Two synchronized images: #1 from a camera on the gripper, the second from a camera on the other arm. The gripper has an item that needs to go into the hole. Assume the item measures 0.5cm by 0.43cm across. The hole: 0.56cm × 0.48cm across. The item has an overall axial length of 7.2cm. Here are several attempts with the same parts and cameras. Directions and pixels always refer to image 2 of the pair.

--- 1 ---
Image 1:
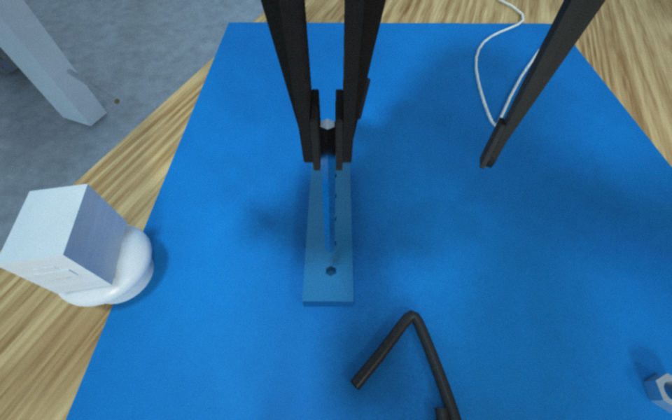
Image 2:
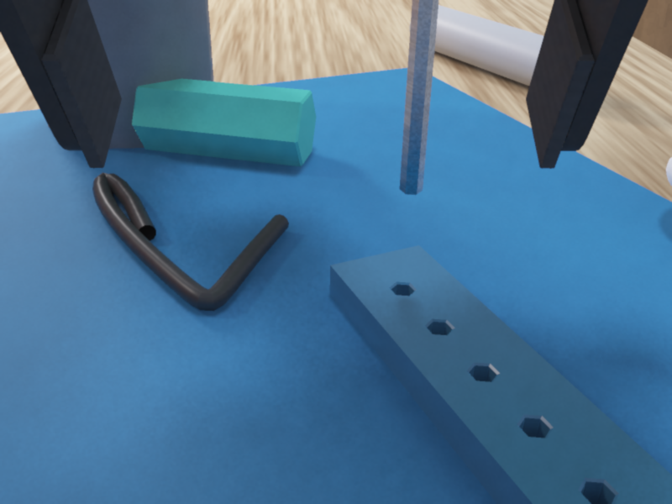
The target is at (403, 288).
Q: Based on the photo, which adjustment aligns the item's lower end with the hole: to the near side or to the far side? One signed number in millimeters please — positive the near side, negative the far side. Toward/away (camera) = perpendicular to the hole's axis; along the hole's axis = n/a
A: 0.0
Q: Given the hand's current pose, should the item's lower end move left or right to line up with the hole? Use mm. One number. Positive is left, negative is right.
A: 0.0
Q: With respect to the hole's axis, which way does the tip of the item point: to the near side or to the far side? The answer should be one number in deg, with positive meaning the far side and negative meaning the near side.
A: 0.2
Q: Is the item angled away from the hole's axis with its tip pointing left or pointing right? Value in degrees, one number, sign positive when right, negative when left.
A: 0.2

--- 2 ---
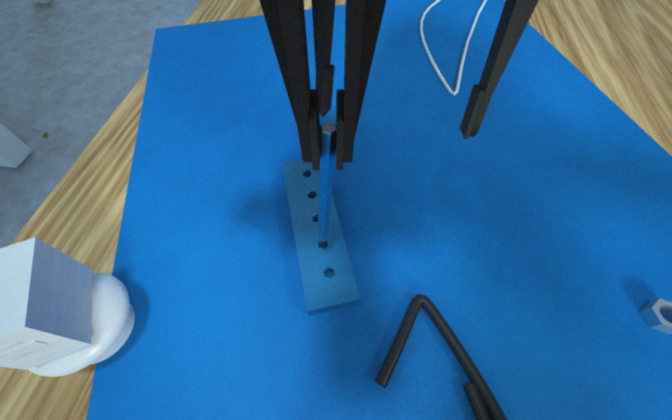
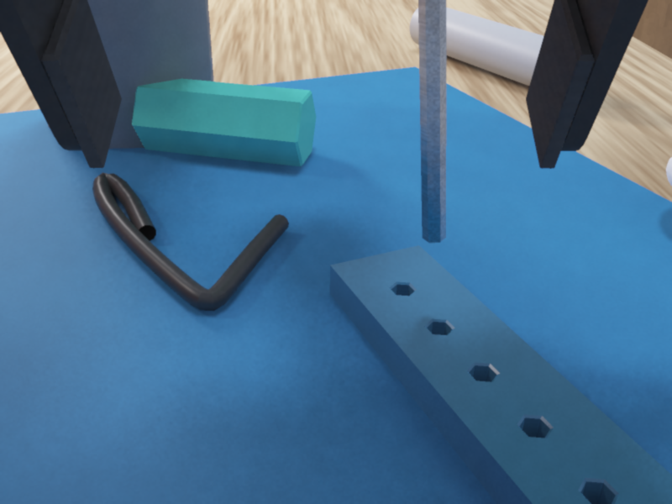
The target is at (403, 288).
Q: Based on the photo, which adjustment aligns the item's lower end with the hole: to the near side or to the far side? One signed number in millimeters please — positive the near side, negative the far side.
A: -8.3
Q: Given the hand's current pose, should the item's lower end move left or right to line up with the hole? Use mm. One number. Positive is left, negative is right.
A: 5.8
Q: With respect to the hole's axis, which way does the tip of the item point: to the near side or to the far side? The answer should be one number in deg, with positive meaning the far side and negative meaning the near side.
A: -1.7
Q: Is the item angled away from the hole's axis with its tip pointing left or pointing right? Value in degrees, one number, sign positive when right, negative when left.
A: 5.6

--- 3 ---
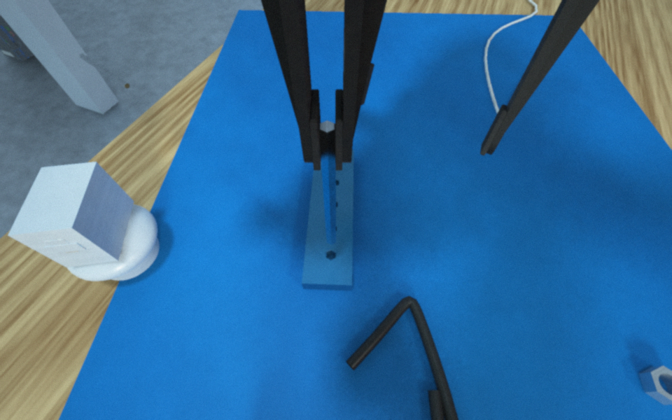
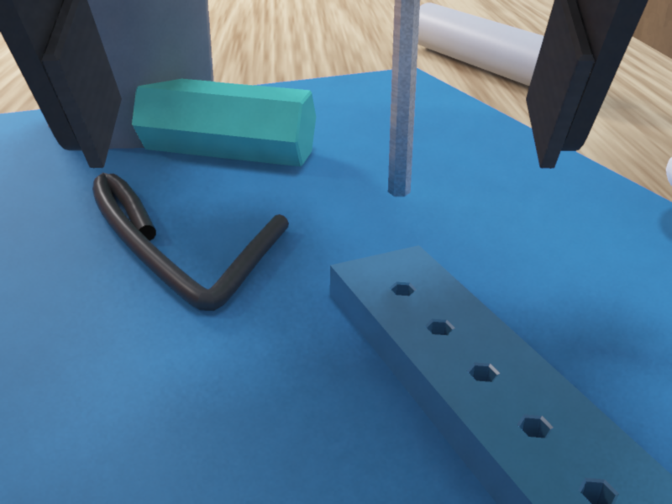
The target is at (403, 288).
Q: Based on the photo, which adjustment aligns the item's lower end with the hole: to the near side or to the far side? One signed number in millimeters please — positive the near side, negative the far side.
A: 2.6
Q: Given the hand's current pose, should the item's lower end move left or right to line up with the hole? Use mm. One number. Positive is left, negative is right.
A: -2.5
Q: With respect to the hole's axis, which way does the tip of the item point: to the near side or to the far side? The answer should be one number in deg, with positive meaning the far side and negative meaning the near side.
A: -2.3
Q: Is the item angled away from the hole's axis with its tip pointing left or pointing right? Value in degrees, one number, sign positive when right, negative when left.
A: 1.6
